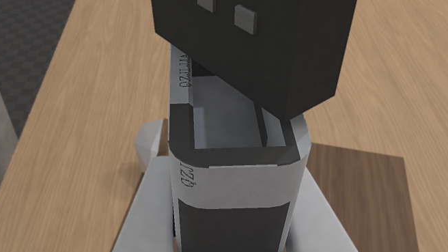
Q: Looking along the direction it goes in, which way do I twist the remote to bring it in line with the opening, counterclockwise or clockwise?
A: Twist it 34° clockwise.

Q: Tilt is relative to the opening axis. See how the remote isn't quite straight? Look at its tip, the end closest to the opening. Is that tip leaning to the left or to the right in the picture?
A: Right

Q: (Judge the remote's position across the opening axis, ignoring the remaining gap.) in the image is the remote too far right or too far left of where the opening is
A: too far right
